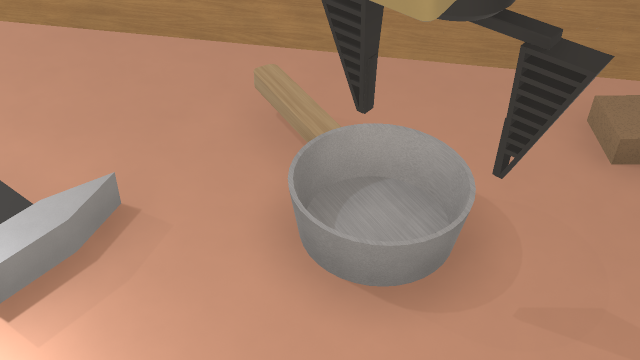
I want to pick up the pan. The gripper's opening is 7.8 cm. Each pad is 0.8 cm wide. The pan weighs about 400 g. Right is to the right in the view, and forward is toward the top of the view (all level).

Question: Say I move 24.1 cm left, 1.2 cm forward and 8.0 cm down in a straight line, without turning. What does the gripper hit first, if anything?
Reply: Nothing
